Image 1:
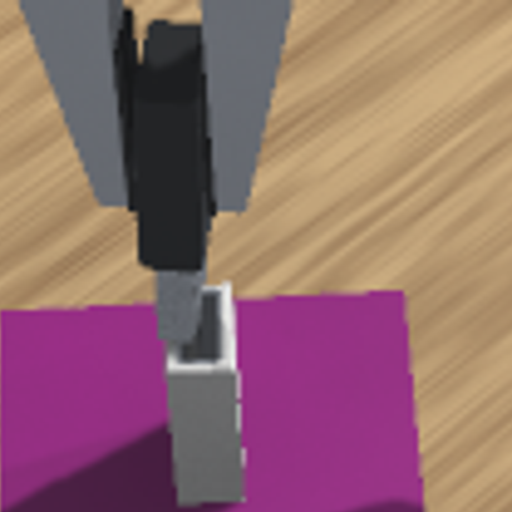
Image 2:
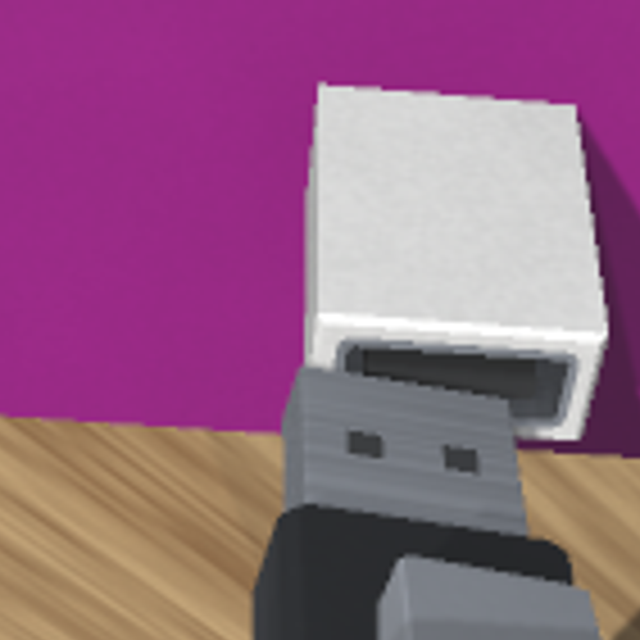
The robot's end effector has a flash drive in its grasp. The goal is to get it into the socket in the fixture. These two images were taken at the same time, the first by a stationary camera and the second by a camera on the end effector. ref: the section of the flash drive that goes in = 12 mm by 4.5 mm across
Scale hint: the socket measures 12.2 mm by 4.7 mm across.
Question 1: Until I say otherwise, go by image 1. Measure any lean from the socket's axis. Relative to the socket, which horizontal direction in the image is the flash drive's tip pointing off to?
Left
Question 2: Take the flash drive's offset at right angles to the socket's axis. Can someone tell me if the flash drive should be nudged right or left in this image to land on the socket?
It should be nudged right.
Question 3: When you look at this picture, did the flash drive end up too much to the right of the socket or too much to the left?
left
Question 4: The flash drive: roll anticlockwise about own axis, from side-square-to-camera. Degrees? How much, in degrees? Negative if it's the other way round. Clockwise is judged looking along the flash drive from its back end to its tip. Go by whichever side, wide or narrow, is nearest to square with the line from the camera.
-9
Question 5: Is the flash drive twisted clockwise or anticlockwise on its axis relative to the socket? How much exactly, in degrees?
9° clockwise
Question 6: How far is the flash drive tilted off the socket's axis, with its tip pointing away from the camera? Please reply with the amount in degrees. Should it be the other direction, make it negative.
2
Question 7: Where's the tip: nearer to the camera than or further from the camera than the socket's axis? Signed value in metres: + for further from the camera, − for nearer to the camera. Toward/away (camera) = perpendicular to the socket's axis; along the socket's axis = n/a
0.003
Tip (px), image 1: [182, 308]
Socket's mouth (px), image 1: [198, 326]
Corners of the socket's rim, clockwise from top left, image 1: [177, 294], [216, 292], [219, 359], [180, 361]
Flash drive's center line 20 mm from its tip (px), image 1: [176, 176]
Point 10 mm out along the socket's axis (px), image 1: [192, 260]
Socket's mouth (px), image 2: [453, 383]
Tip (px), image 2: [395, 409]
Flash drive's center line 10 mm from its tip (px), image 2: [407, 540]
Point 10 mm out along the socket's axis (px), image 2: [461, 518]
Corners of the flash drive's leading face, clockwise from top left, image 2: [299, 362], [509, 396], [485, 453], [280, 421]
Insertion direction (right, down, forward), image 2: [-0.01, -0.70, 0.71]
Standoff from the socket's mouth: 0.000 m
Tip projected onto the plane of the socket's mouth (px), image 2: [394, 403]
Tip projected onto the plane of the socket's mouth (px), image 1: [182, 310]
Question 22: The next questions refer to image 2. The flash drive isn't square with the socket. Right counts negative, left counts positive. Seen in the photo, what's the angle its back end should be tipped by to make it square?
2°
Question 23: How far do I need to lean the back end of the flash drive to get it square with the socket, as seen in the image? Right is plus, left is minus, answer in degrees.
-2°
